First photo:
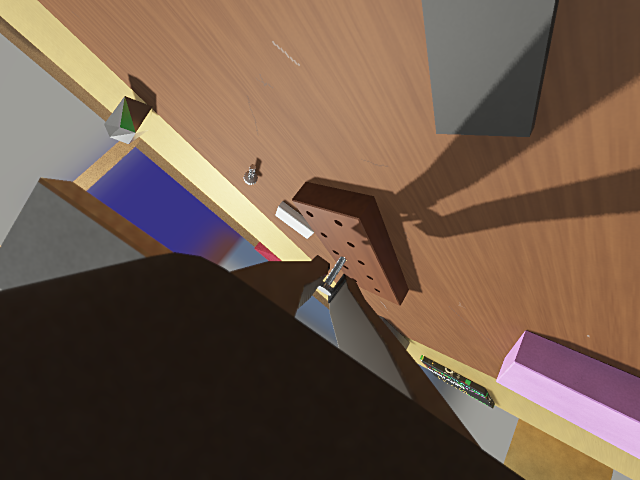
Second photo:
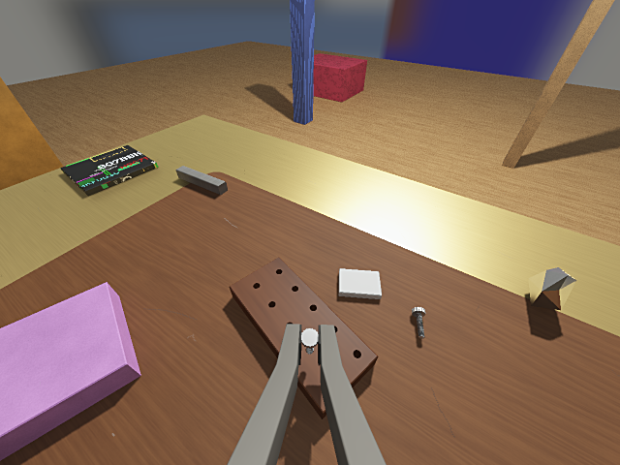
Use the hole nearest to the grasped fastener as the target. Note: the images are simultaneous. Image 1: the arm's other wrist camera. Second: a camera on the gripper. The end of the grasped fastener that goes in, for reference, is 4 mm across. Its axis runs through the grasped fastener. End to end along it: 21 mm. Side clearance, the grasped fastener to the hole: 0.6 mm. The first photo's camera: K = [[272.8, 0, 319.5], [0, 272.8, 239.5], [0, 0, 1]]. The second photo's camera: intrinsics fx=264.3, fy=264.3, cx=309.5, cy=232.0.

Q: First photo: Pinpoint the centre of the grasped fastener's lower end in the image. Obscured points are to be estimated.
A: (343, 258)
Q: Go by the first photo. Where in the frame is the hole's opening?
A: (350, 244)
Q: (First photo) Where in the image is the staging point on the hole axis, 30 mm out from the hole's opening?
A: (322, 287)
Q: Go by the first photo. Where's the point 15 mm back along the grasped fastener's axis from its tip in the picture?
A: (329, 280)
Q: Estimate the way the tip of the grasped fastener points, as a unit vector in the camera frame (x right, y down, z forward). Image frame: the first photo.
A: [0.53, -0.77, 0.37]
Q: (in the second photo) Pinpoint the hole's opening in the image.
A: (309, 349)
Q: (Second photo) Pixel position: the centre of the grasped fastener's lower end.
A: (309, 350)
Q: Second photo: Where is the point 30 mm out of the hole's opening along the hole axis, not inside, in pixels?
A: (310, 327)
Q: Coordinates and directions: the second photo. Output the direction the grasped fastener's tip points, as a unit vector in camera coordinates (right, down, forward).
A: [0.00, 0.67, 0.74]
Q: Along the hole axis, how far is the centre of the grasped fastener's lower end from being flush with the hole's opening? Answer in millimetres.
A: 10.9 mm
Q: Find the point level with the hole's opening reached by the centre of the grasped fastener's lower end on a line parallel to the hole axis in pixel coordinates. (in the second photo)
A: (309, 358)
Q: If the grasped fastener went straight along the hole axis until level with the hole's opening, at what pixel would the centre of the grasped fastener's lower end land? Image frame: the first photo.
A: (353, 242)
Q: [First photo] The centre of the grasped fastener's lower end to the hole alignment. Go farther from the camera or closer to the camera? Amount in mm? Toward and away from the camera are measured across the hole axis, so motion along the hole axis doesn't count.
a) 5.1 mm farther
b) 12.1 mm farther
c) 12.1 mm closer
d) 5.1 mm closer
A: a
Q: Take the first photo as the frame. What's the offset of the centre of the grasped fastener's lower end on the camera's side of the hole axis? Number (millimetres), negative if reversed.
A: +5.1
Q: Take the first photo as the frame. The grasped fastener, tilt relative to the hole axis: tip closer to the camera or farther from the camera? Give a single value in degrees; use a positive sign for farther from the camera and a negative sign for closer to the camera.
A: +4
